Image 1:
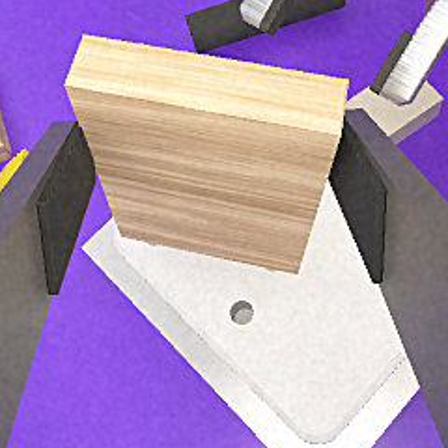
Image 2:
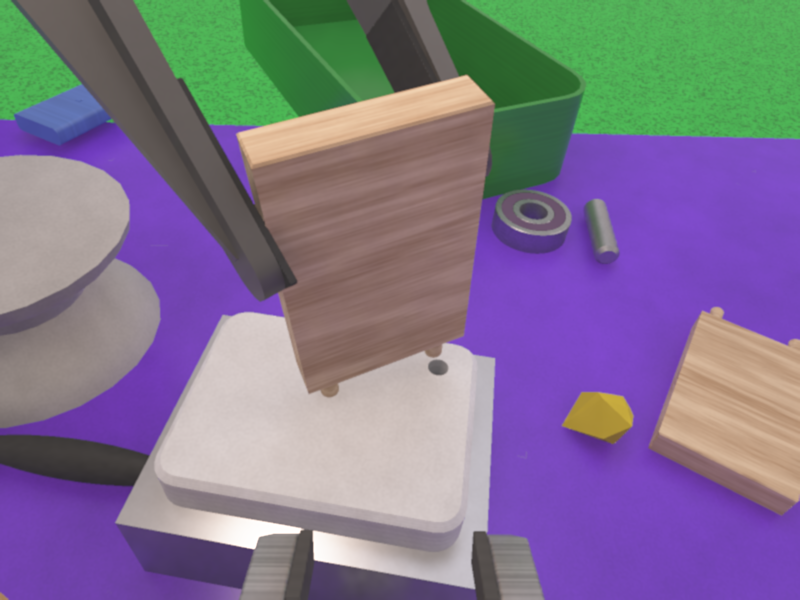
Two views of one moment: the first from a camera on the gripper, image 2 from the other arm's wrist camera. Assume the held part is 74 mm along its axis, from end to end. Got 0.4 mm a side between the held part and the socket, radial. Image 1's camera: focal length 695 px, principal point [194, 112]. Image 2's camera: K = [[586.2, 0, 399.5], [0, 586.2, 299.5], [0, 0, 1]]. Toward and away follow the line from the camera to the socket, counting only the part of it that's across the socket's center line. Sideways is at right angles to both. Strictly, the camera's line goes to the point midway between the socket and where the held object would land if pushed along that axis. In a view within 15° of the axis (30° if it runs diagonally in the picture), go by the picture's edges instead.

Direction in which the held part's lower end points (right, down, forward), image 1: [0.04, 0.50, 0.87]

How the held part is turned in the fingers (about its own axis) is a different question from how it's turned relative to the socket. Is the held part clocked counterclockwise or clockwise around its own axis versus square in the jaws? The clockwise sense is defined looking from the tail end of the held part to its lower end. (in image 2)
Clockwise
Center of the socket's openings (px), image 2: [384, 358]
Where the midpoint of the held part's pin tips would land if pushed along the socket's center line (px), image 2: [382, 375]
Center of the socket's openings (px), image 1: [198, 270]
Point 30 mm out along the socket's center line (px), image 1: [174, 231]
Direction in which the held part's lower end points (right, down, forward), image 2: [0.01, 0.63, 0.78]
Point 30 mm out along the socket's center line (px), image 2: [391, 274]

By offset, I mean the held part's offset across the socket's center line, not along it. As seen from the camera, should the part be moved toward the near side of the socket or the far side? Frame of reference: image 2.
far

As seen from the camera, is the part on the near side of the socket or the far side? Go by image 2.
near
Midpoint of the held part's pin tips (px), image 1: [212, 250]
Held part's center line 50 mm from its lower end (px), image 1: [208, 155]

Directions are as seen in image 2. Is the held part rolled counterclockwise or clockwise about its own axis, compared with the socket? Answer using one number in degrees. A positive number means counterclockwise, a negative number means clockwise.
33

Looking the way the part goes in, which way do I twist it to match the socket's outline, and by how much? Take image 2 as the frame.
Clockwise, 33°
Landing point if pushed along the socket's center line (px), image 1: [213, 252]

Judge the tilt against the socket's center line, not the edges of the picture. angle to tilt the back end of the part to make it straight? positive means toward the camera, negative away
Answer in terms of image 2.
-7°

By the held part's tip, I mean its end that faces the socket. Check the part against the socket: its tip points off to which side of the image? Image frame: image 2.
Right

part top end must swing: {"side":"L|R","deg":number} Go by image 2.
{"side":"R","deg":4}
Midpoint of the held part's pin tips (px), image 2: [382, 370]
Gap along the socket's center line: 2.0 mm
